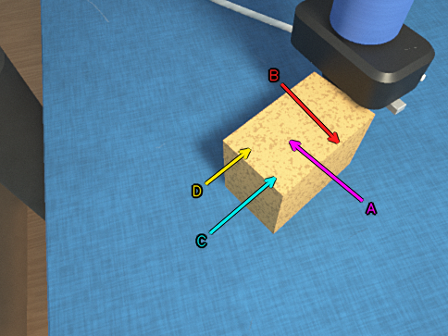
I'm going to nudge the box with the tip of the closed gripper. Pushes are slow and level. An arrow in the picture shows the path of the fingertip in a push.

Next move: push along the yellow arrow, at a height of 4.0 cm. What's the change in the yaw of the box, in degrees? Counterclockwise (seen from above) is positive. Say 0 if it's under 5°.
-11
